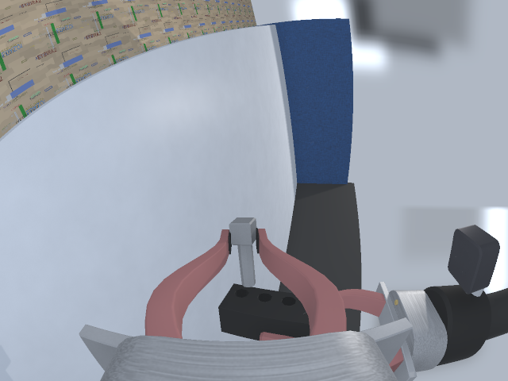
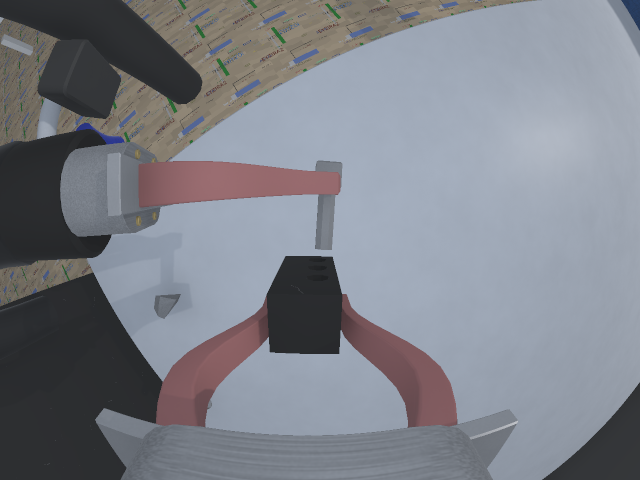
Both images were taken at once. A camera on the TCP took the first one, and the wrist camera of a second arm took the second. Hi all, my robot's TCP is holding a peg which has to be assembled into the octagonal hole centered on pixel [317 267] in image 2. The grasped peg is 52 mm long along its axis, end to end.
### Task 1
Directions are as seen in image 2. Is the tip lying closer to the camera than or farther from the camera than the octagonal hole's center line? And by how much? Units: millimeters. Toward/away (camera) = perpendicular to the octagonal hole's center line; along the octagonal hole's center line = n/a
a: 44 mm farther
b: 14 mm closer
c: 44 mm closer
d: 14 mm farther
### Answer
d

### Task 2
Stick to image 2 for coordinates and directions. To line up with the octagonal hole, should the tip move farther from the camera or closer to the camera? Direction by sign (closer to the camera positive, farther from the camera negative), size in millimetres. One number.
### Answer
14

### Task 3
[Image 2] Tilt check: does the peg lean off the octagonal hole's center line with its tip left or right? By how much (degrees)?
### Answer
left, 2.8 deg

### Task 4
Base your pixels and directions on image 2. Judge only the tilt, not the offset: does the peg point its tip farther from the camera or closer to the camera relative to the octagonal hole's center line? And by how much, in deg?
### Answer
closer, 5.4 deg

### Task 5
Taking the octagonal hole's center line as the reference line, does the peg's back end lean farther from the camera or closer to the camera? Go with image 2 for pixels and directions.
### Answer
farther

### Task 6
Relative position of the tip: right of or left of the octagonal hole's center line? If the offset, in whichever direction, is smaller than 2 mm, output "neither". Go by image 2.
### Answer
right

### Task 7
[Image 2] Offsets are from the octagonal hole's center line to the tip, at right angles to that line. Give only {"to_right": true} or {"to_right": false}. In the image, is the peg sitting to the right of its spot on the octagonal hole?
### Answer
{"to_right": true}
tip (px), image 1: (248, 283)
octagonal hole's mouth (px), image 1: (264, 297)
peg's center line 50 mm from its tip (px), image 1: (242, 223)
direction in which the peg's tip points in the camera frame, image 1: [0.08, 0.98, 0.16]
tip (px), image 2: (323, 249)
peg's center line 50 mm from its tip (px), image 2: (328, 166)
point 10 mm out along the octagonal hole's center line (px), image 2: (317, 250)
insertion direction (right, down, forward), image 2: [-0.01, 0.98, 0.18]
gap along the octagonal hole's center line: 8 mm
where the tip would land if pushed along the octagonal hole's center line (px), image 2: (323, 261)
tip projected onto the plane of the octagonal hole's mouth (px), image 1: (248, 291)

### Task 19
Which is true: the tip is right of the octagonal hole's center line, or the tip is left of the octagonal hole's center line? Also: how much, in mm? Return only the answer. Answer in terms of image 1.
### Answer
left, 12 mm

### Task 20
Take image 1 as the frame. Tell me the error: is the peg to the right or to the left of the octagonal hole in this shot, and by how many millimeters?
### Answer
To the left, 12 millimeters
